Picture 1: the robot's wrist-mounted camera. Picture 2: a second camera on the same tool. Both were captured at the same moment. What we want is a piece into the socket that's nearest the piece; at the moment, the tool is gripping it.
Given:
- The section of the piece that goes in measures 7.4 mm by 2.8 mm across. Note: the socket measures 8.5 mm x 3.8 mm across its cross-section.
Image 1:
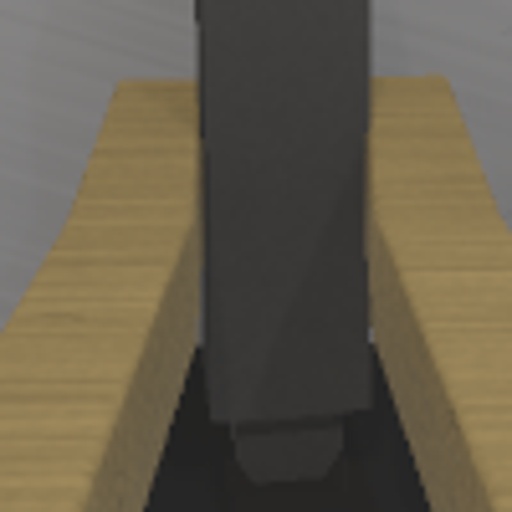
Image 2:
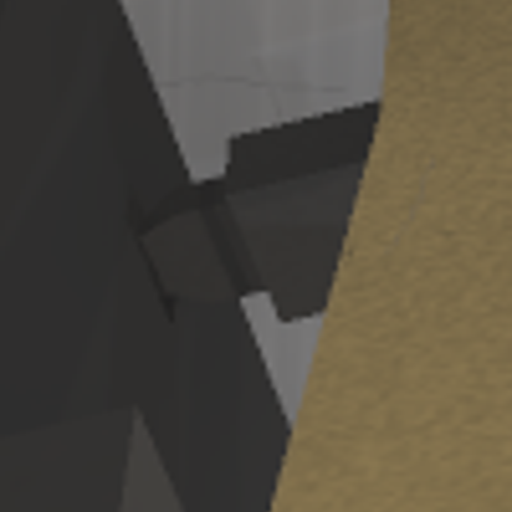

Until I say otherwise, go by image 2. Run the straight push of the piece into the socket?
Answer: No. Turn the piece 7° clockwise, as seen from its rear end. Then push it straight in.
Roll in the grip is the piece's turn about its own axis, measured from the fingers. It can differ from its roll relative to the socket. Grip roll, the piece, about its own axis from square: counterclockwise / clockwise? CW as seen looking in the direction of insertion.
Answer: Counterclockwise
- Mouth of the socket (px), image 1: [286, 474]
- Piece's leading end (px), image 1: [286, 472]
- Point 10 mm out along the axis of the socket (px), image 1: [284, 348]
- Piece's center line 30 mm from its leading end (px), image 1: [282, 79]
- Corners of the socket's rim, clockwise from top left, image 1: [225, 458], [346, 456], [348, 491], [224, 493]
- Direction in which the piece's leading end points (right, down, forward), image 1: [0.01, 0.95, 0.30]
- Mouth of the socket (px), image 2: [152, 256]
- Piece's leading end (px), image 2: [154, 255]
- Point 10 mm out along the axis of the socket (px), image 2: [306, 218]
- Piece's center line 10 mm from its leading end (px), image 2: [309, 218]
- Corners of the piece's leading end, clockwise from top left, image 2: [142, 218], [168, 274], [167, 293], [140, 236]
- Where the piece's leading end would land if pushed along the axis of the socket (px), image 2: [152, 256]
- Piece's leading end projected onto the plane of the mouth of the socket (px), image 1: [286, 474]
